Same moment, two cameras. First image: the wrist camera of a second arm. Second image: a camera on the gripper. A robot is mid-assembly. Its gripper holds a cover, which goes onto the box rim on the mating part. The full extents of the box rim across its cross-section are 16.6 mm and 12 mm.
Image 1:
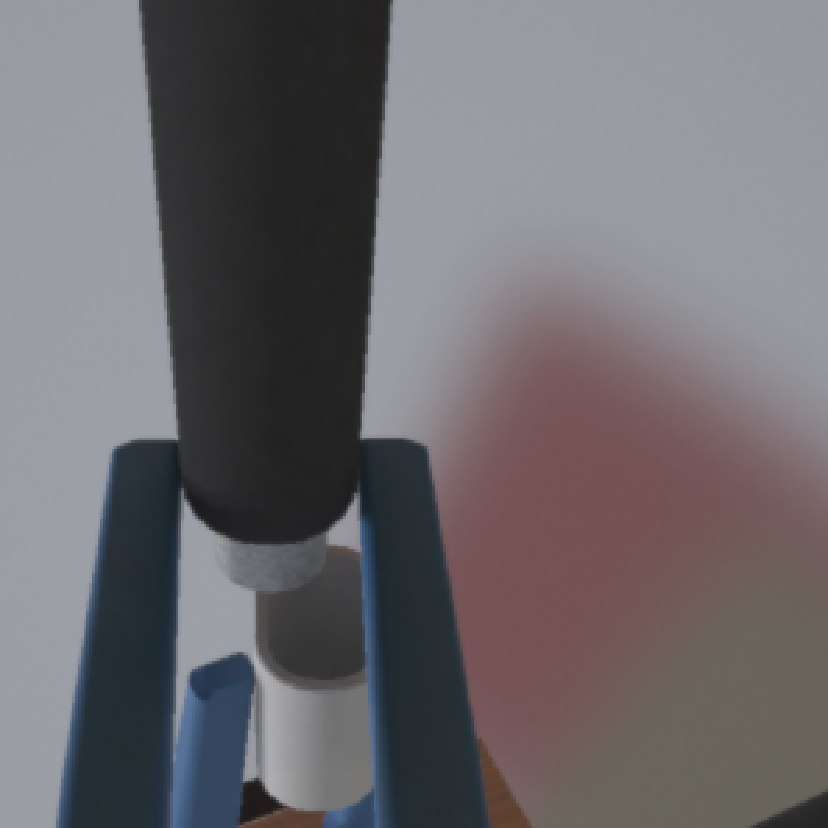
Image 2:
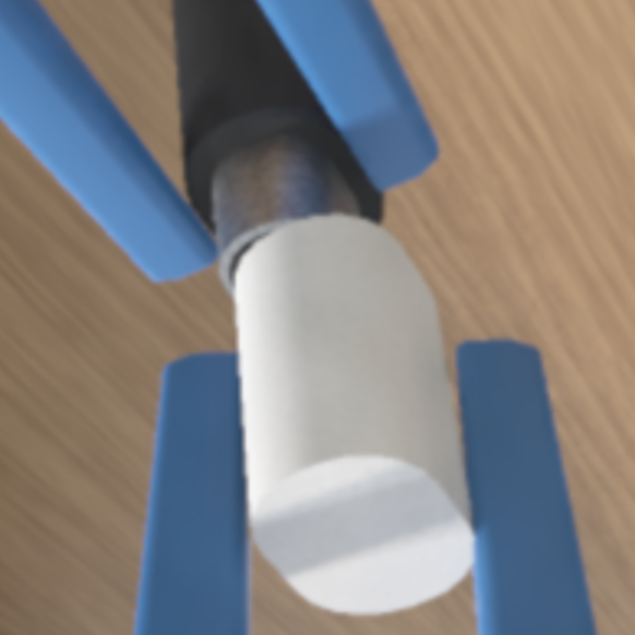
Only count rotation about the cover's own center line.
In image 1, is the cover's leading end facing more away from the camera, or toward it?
toward
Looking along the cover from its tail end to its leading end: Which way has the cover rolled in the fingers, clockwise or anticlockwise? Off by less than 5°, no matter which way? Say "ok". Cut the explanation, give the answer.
anticlockwise
